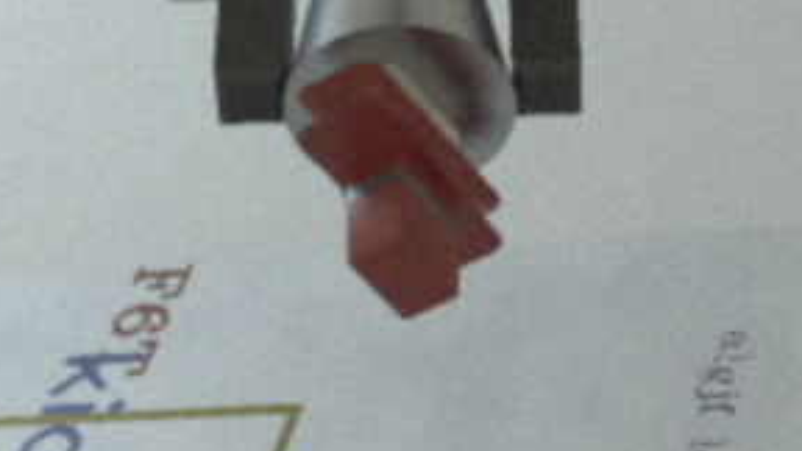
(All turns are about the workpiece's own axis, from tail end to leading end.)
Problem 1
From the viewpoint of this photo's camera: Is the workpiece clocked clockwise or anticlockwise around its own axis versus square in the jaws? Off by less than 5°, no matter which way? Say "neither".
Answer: anticlockwise
